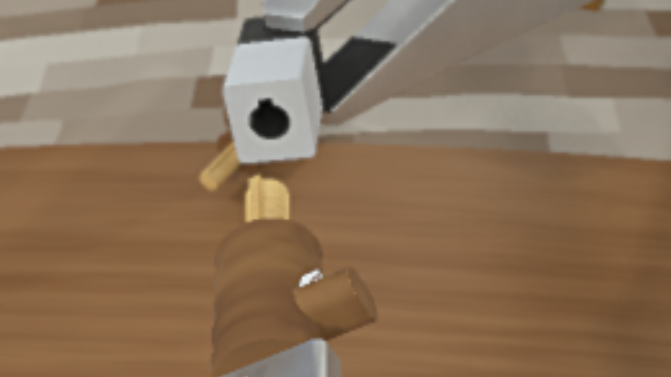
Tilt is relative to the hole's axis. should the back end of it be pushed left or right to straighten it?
left
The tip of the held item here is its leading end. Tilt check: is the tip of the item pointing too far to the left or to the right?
left
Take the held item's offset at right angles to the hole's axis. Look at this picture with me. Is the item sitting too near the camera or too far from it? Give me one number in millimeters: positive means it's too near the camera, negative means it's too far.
+3.8 mm
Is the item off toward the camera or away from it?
toward
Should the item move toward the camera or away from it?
away
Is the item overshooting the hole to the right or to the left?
right
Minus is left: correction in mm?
-1.9 mm
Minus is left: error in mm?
1.9 mm
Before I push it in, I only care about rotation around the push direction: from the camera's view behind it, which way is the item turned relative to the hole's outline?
Counterclockwise
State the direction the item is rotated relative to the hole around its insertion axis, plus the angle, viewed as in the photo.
counterclockwise, 19°
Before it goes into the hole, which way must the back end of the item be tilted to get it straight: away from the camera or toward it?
The back end must be tilted 2° toward the camera.
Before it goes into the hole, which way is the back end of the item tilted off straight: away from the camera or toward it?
The back end is tilted 2° away from the camera.
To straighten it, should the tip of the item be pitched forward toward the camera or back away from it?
The tip should be pitched back away from the camera.
